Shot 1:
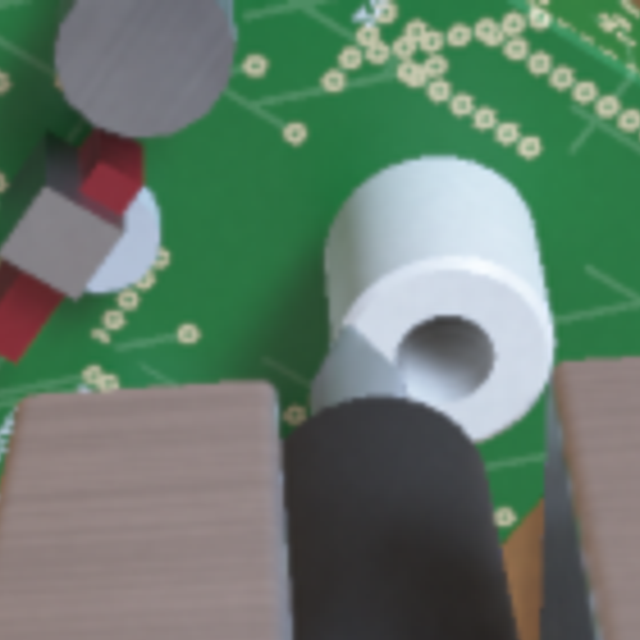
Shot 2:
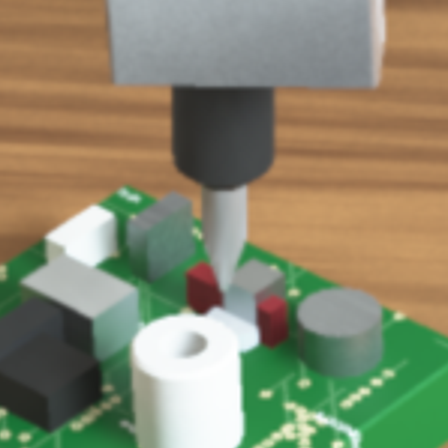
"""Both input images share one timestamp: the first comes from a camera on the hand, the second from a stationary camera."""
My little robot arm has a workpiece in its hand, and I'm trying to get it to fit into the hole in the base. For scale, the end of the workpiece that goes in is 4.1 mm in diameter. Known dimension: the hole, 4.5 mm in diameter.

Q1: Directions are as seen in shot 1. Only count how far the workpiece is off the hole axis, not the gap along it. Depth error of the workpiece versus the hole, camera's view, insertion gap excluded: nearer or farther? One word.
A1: nearer

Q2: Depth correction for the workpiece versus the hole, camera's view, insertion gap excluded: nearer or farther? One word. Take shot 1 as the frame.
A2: farther

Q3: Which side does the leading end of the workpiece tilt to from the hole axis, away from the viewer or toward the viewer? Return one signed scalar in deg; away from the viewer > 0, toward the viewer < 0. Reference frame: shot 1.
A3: 2

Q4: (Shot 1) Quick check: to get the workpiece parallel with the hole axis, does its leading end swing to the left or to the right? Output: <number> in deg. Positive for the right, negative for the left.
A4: 1

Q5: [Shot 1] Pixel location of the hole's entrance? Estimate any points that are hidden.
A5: [444, 359]

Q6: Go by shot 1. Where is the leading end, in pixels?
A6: [348, 330]

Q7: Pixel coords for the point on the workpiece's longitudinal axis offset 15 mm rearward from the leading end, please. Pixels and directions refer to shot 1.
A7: [373, 501]

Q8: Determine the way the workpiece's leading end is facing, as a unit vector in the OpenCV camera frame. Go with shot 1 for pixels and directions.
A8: [0.06, -0.62, 0.78]

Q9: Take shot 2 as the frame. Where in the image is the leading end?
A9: [224, 290]

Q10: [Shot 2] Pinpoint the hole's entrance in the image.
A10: [183, 344]

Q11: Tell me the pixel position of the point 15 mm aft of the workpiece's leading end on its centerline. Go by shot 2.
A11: [223, 154]

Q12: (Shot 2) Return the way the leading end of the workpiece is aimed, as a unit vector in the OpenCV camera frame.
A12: [0.01, 0.86, 0.52]

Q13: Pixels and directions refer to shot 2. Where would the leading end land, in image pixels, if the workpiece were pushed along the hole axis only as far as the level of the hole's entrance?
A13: [225, 316]

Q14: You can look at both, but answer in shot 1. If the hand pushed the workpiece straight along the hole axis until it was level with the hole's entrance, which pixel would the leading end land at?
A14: [345, 297]
